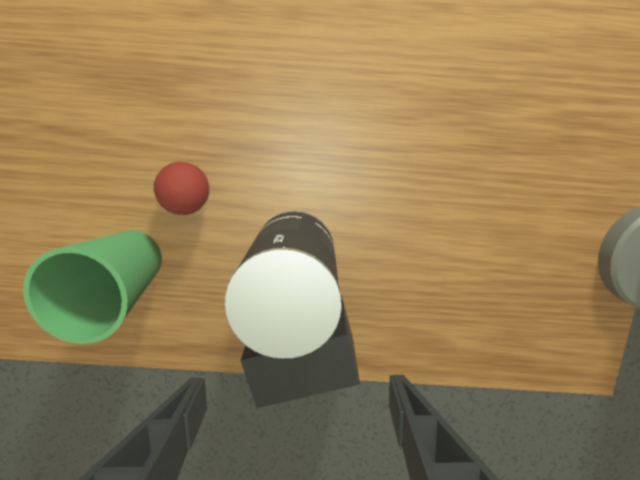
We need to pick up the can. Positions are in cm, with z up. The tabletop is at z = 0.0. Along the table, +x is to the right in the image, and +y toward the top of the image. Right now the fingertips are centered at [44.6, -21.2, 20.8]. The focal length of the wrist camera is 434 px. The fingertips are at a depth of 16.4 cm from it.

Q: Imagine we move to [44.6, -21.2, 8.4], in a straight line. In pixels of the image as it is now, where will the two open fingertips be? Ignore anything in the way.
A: [254, 282] and [359, 280]

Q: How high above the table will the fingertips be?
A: 8.4 cm

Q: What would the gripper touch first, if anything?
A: The can
